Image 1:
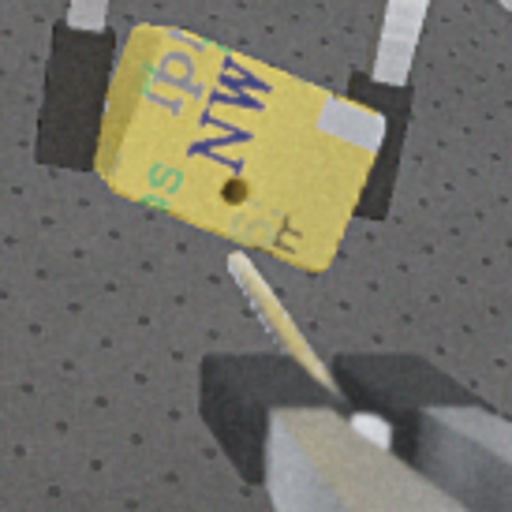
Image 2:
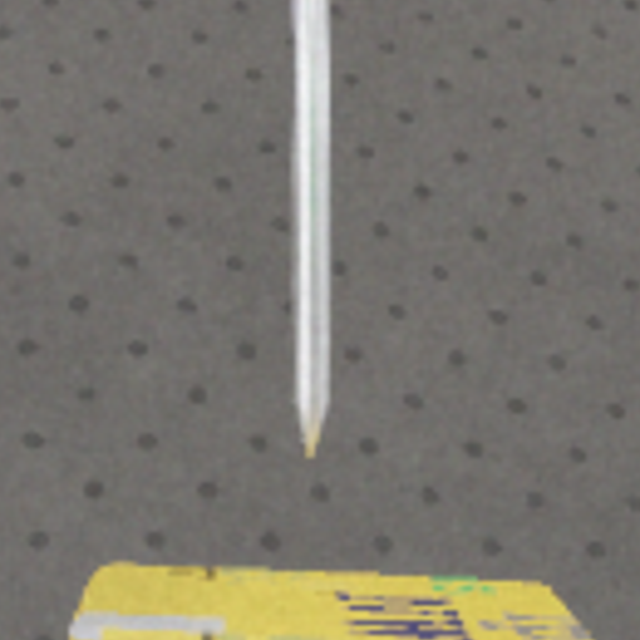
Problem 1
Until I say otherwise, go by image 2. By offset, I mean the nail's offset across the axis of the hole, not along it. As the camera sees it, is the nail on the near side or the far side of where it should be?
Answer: the far side
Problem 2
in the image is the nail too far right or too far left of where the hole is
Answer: too far left
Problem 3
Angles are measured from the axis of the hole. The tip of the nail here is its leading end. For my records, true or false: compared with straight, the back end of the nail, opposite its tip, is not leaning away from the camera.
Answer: False
